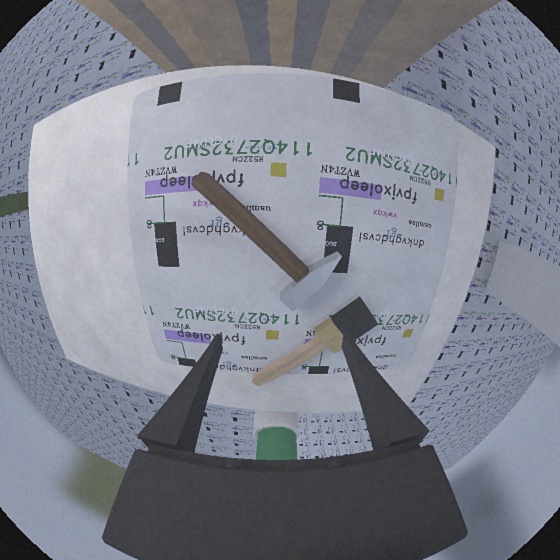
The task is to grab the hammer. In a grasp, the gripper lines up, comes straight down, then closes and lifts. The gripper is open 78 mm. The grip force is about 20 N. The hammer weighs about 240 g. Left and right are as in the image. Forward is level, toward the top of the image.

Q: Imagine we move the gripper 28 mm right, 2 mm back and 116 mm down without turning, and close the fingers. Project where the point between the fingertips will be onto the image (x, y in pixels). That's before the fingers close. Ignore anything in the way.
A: (306, 277)

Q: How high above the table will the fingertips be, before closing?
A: 9 mm

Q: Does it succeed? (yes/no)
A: yes

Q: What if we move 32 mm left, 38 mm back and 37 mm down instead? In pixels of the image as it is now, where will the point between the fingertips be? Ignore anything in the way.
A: (244, 349)

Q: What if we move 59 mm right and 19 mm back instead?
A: (365, 359)
